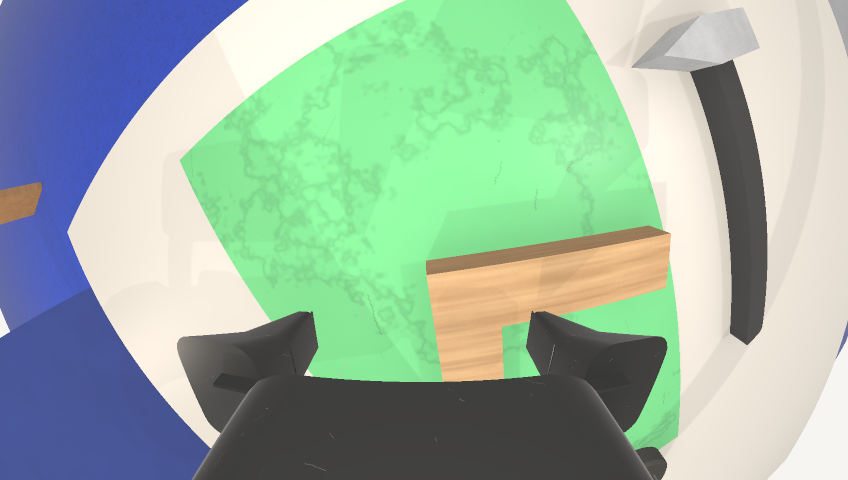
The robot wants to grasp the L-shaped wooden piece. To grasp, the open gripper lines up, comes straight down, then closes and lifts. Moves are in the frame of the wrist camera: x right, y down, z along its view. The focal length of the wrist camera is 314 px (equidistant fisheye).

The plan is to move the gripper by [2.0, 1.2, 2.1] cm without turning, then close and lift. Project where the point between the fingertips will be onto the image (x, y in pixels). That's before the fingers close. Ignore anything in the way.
[468, 345]

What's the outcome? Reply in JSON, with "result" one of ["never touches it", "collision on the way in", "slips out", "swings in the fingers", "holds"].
{"result": "holds"}

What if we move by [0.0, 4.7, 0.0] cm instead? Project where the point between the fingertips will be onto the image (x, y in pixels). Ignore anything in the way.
[422, 438]

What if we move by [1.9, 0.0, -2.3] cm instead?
[486, 354]

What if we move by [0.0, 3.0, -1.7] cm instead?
[422, 427]

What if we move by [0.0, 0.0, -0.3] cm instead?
[422, 335]

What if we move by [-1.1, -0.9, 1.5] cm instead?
[394, 301]

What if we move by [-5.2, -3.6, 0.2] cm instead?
[286, 235]

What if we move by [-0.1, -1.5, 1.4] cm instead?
[418, 288]
